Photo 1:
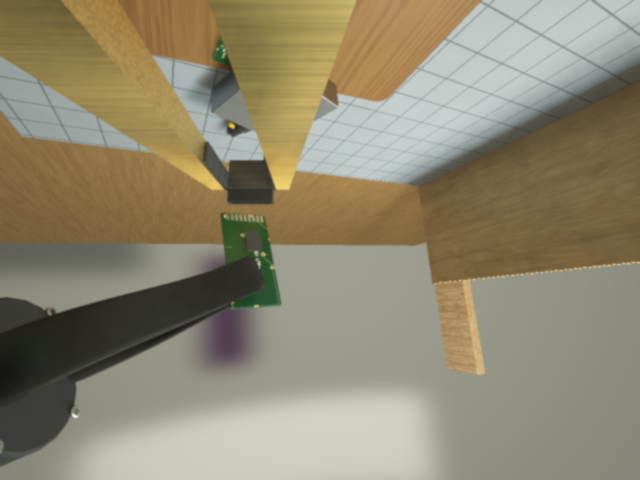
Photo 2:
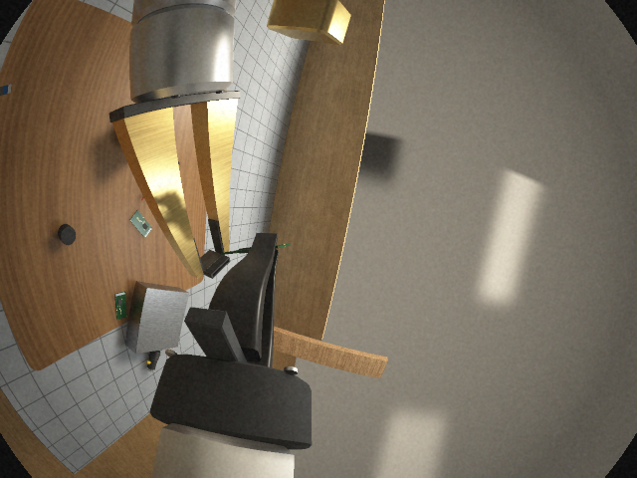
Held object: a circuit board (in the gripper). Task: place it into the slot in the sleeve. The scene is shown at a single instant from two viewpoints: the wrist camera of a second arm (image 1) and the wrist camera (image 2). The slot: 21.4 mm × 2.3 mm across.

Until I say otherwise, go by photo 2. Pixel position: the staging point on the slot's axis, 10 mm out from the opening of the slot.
(230,271)
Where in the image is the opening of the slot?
(221,267)
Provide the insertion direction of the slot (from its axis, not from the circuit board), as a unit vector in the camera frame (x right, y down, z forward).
[-0.93, -0.25, 0.27]
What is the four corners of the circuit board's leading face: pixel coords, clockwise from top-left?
(220,252), (236,250), (236,252), (220,255)
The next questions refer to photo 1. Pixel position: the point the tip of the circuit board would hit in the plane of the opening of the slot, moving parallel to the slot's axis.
(244,190)
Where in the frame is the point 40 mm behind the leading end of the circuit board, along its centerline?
(255,295)
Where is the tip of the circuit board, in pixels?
(243,214)
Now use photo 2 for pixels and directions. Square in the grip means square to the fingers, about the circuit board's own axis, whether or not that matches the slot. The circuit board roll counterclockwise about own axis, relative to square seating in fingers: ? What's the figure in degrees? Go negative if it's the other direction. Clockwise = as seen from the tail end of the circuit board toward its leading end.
-31
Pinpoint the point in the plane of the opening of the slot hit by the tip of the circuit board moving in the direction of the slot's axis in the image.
(216,248)
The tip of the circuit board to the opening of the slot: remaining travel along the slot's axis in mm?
12.3 mm
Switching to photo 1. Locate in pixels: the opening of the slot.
(250,202)
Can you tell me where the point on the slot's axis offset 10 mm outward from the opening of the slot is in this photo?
(249,220)
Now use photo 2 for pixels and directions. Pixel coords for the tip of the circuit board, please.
(228,252)
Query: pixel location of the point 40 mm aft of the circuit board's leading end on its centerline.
(277,246)
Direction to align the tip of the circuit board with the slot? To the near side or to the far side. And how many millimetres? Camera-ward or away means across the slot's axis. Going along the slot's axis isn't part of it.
far side, 14.0 mm
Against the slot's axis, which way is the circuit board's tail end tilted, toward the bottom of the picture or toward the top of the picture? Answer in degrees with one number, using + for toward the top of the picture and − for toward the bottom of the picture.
21
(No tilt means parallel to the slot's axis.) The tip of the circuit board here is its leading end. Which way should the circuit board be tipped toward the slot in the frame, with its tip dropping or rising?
rising
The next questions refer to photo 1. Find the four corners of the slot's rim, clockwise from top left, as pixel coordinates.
(230,202), (270,202), (271,203), (231,203)
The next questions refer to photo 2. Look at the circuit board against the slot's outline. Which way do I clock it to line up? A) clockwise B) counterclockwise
B
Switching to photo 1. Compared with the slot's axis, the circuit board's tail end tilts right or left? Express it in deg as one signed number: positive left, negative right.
-9
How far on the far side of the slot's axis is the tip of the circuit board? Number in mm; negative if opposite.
-18.9
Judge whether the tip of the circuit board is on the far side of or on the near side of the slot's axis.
near side
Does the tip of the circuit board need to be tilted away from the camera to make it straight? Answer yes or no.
no
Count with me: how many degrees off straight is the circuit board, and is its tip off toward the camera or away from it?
19 degrees, away from the camera.
